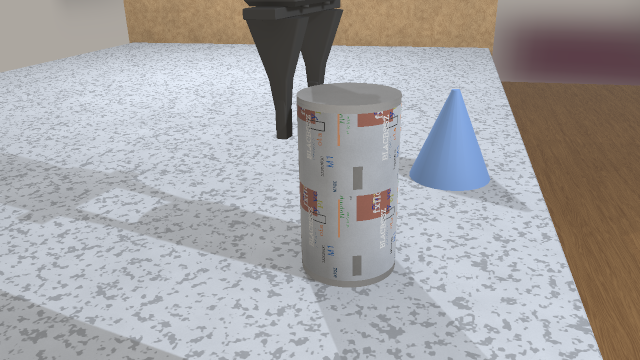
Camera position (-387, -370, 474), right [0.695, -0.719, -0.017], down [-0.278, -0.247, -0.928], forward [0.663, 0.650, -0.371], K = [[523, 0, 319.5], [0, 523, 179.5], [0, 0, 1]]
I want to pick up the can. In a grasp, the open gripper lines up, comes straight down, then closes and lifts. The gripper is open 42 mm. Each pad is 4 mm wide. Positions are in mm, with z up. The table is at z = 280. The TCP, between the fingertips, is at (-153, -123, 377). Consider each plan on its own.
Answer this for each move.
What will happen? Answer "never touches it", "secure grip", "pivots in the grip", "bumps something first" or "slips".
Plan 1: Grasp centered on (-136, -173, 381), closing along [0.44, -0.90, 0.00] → bumps something first
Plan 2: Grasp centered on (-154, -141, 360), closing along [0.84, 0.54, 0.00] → bumps something first
